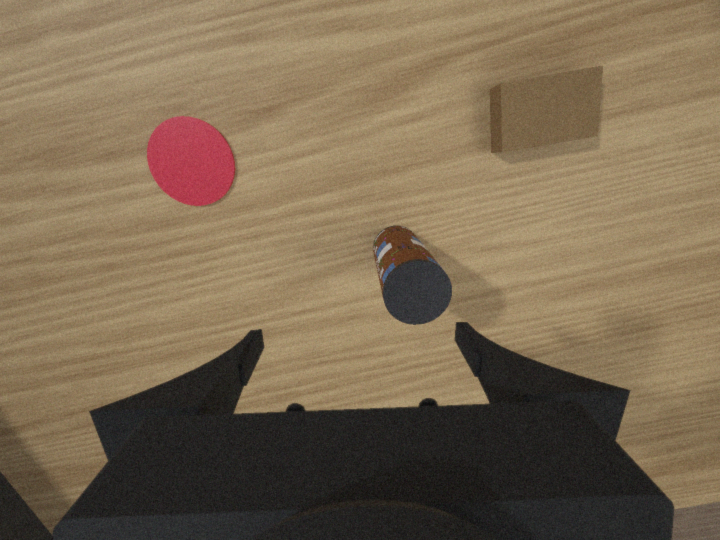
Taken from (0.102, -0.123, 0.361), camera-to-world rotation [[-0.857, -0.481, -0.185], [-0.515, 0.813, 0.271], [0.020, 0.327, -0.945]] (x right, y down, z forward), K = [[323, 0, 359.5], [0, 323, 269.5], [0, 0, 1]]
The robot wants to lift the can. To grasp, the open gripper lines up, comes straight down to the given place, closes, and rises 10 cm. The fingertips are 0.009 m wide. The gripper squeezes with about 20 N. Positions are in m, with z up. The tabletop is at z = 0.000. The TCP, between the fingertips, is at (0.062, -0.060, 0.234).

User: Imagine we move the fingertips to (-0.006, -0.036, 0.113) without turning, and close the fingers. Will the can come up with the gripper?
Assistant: No.
